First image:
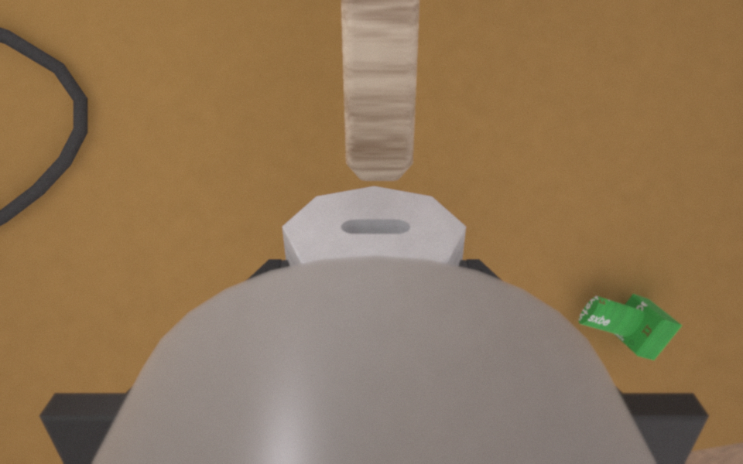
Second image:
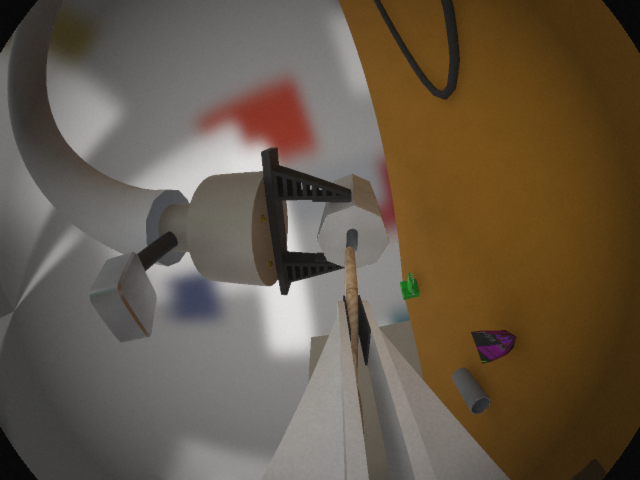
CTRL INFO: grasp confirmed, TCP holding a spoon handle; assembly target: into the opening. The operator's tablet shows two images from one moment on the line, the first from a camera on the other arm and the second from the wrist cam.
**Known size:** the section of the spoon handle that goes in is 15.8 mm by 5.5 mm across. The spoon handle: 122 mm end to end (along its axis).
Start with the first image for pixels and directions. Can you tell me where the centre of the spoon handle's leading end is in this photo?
(379, 178)
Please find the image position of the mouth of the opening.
(375, 226)
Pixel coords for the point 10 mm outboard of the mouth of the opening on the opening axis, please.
(375, 191)
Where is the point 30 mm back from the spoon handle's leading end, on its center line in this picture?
(380, 45)
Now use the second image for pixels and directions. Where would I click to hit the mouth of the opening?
(352, 241)
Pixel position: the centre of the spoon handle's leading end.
(349, 254)
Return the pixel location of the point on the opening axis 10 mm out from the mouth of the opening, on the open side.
(352, 249)
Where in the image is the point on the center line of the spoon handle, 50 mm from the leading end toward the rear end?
(351, 319)
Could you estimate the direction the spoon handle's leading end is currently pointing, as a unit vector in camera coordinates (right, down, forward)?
[0.08, -0.50, 0.86]
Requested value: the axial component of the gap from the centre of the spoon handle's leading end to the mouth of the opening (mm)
14.5 mm
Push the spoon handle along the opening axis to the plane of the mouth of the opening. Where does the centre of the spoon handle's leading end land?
(349, 242)
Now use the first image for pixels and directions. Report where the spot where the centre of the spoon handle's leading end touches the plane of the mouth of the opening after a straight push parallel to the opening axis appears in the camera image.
(379, 230)
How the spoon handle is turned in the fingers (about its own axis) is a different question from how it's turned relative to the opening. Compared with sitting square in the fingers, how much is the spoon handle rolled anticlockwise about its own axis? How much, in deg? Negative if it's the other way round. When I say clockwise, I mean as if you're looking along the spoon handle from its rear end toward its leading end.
0
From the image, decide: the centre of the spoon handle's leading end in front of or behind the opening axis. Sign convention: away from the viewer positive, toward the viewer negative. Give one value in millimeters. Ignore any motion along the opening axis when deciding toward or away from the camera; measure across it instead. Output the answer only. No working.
-1.8
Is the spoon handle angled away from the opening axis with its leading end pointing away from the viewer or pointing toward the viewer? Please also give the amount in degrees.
toward, 2°
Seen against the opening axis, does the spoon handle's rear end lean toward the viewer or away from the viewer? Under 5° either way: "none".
none
